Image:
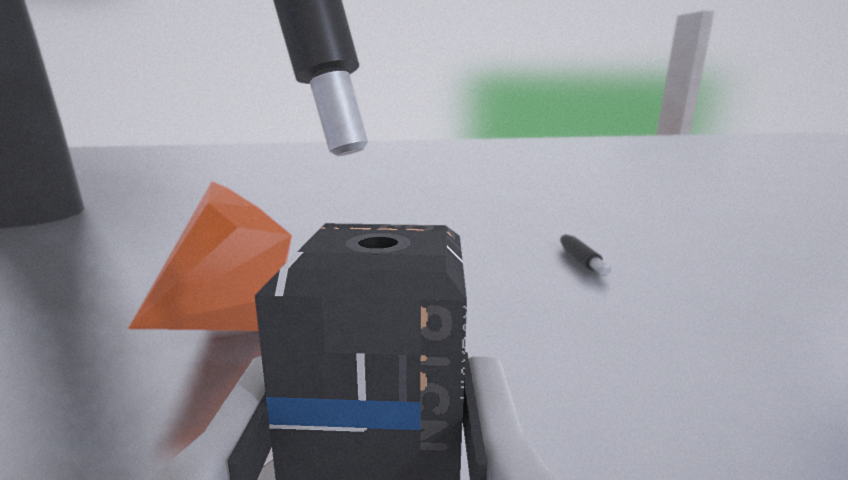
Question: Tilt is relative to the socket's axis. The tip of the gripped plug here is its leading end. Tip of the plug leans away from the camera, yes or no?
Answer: No
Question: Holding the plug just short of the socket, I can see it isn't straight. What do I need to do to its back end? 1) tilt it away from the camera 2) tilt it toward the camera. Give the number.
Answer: 2
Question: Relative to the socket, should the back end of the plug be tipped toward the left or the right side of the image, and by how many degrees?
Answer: Toward the right side, 14 degrees
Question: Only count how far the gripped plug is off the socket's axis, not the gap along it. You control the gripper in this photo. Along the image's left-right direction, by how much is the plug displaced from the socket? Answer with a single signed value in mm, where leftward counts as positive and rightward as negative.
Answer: +3.5 mm
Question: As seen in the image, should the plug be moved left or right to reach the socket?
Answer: Right
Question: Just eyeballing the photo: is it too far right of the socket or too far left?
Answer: It's too far left.
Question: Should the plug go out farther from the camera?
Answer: No
